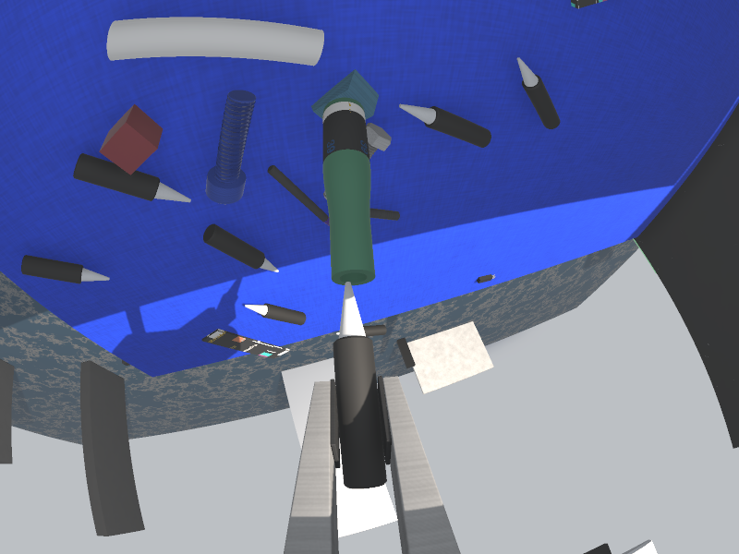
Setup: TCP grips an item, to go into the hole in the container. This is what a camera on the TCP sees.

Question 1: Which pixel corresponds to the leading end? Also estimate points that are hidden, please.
(347, 282)

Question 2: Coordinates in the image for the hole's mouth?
(353, 278)

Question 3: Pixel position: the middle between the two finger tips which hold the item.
(357, 391)

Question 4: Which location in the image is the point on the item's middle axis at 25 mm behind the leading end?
(352, 339)

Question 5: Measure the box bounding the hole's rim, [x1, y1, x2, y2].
[339, 272, 367, 283]

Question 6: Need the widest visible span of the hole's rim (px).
28

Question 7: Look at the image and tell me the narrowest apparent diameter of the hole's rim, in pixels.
10

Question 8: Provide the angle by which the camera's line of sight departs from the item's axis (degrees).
64

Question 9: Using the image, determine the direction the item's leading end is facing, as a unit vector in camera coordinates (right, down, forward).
[-0.09, -0.90, 0.42]

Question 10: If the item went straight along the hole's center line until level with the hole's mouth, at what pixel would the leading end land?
(347, 278)

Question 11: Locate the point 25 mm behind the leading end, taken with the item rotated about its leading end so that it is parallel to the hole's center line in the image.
(351, 341)

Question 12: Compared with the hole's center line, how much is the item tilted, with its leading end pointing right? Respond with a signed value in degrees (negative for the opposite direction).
-1

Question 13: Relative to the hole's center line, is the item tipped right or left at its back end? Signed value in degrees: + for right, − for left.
1

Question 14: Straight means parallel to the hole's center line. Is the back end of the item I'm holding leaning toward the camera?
Yes.

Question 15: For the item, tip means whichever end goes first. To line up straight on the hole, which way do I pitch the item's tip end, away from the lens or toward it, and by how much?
Toward the lens, 5°

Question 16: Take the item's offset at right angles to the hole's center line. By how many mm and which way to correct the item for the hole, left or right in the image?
2.4 mm right

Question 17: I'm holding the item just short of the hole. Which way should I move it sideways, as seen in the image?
Right.
